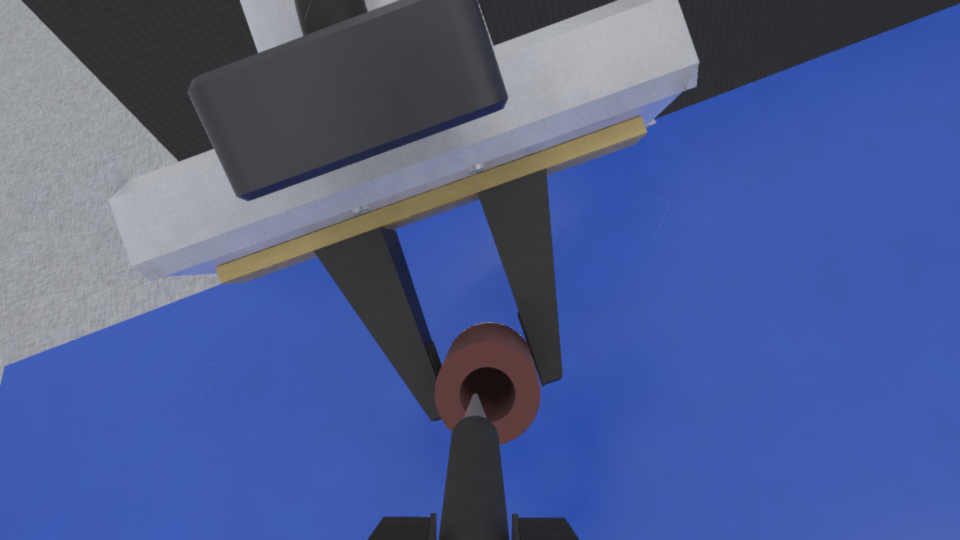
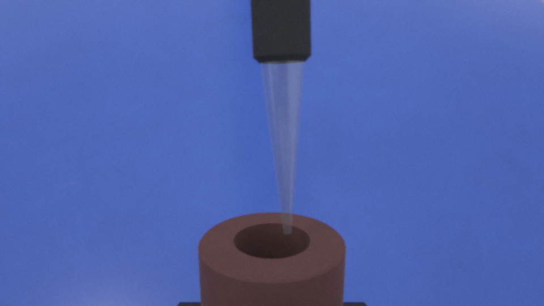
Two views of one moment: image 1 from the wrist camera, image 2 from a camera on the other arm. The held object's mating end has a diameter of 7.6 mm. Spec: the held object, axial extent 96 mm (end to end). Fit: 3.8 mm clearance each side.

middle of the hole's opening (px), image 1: (487, 394)
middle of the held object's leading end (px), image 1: (475, 396)
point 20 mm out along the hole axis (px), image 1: (485, 418)
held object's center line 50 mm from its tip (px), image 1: (474, 471)
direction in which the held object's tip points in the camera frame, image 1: [-0.01, -0.06, 1.00]
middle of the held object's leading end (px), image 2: (287, 232)
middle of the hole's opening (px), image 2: (271, 239)
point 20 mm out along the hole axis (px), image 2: (271, 139)
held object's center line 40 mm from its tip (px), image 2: (280, 12)
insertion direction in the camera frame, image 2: [0.00, 0.98, 0.21]
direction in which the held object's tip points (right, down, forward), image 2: [0.04, 0.98, 0.20]
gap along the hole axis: 1.9 mm
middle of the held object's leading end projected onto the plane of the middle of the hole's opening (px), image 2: (287, 241)
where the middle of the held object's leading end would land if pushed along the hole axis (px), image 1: (475, 394)

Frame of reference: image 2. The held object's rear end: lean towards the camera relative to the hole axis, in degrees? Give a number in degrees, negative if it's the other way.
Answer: -1

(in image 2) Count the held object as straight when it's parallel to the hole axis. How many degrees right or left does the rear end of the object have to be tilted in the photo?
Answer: 2° right.

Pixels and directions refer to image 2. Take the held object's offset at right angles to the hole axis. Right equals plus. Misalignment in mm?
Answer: 3.0 mm

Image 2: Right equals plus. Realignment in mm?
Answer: -3.0 mm

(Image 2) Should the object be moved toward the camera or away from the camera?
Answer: away from the camera

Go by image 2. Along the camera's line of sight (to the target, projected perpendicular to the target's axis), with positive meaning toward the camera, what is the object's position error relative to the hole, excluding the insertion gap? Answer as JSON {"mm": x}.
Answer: {"mm": 1.0}

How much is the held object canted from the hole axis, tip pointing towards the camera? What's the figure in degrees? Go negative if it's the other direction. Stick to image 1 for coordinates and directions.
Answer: 0
